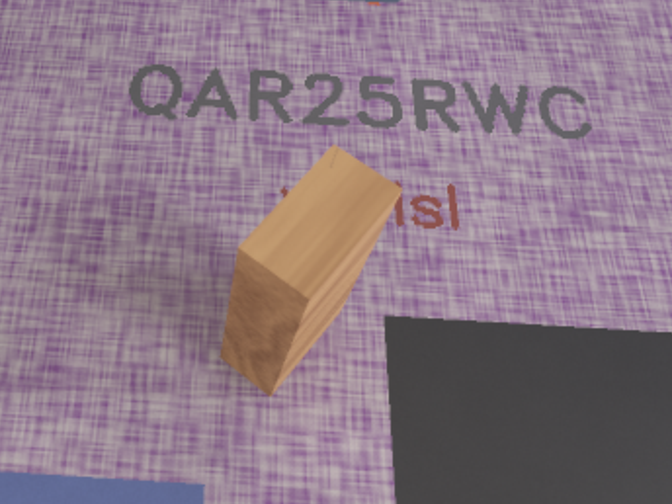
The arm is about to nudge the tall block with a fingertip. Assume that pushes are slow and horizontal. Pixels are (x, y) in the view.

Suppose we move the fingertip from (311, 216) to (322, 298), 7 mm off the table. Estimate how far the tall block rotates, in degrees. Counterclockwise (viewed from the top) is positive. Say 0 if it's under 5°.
-18
